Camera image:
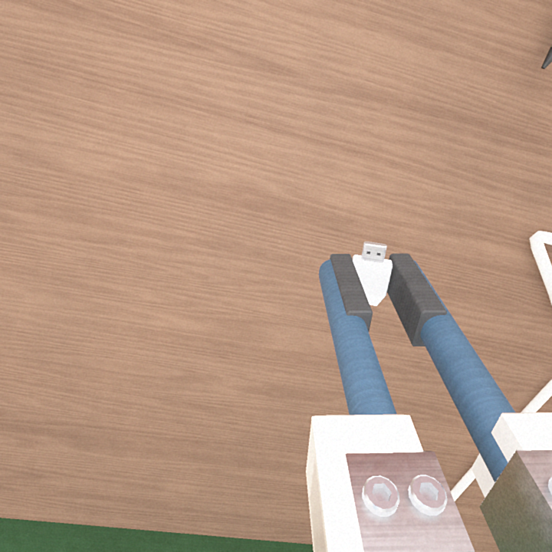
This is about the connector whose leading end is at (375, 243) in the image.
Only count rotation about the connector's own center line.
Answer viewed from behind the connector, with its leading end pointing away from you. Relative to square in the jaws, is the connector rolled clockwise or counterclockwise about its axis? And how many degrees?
18° counterclockwise
